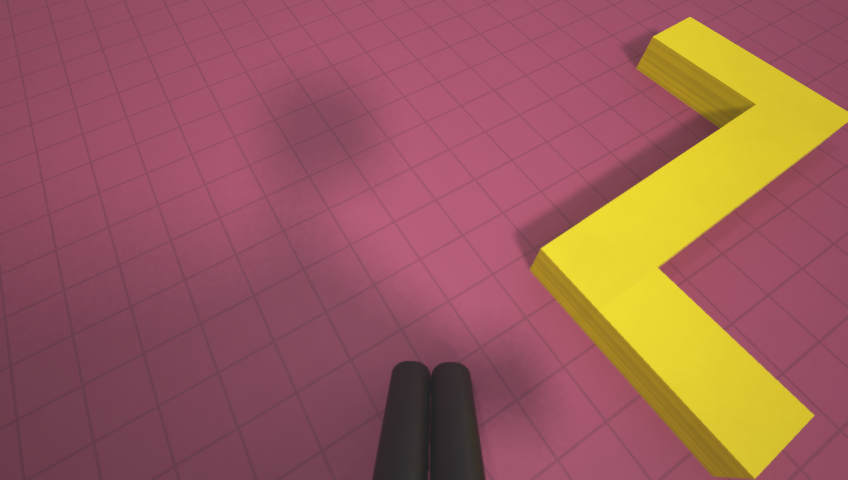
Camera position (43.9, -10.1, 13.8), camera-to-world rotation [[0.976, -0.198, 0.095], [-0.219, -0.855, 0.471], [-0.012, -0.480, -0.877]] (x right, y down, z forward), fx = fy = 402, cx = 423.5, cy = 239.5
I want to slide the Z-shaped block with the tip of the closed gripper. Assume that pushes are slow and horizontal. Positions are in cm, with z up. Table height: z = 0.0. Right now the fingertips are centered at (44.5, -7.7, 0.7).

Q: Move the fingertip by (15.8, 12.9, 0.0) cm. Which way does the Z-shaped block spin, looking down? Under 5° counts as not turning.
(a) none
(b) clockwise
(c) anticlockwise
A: b
